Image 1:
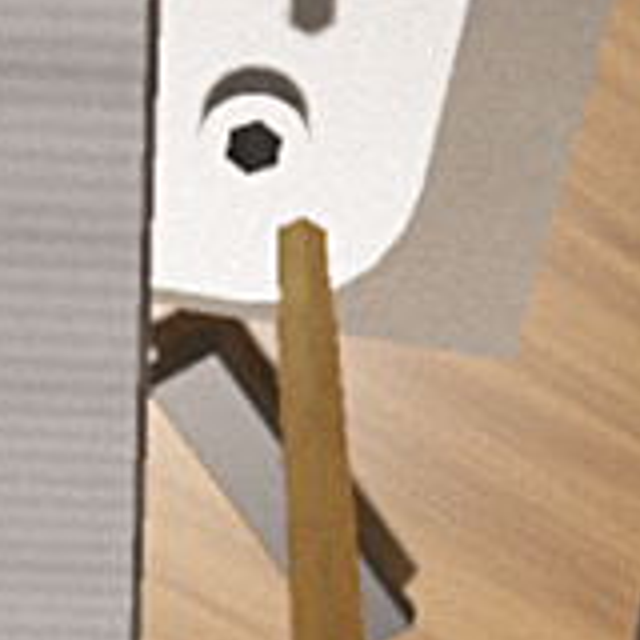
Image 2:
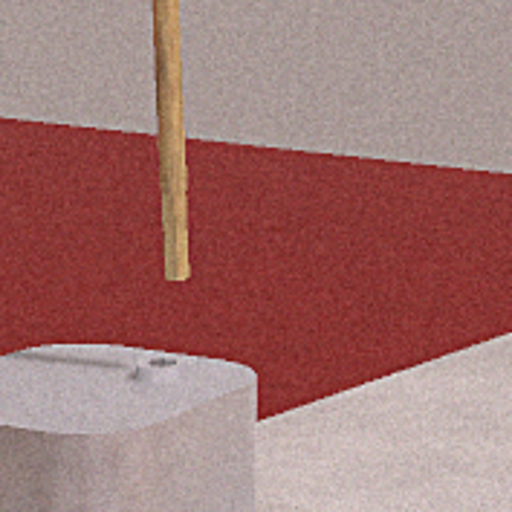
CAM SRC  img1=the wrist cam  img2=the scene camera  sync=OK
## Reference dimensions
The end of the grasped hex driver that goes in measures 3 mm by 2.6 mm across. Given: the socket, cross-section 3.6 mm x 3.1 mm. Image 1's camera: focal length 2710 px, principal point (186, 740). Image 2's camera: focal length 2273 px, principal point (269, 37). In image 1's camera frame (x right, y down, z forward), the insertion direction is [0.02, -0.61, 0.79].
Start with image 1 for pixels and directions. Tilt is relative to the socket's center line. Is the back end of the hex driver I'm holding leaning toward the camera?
Yes.

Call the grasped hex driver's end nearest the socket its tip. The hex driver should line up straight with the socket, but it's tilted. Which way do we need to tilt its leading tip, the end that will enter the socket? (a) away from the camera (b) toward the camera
b

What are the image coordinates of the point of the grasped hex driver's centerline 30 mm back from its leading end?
(320, 536)

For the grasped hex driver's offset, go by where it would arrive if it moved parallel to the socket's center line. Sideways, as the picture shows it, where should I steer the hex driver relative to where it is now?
Further left

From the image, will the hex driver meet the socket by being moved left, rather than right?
Yes

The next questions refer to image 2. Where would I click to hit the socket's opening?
(162, 362)

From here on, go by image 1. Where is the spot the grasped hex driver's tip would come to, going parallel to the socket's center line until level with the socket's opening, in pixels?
(298, 162)

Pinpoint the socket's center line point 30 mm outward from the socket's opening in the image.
(255, 431)

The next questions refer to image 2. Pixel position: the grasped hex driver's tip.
(177, 278)

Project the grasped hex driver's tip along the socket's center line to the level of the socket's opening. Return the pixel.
(178, 358)

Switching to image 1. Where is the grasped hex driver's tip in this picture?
(300, 239)

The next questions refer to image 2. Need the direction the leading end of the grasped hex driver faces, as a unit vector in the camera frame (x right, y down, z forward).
[0.04, 1.00, 0.08]

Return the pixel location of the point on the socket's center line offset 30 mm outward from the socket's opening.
(159, 97)

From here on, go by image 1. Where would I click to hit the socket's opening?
(253, 147)

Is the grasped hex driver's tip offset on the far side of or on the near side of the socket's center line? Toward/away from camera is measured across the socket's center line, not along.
Far side

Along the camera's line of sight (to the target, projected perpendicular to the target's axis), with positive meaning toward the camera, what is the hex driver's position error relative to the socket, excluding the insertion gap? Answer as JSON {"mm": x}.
{"mm": -1.0}

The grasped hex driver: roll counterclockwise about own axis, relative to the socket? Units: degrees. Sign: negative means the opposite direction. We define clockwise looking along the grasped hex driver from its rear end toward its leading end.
7.9

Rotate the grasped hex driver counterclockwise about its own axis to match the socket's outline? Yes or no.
No

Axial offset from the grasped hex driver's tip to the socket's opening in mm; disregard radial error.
9.1 mm

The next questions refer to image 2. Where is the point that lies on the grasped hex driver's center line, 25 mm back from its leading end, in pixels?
(167, 58)
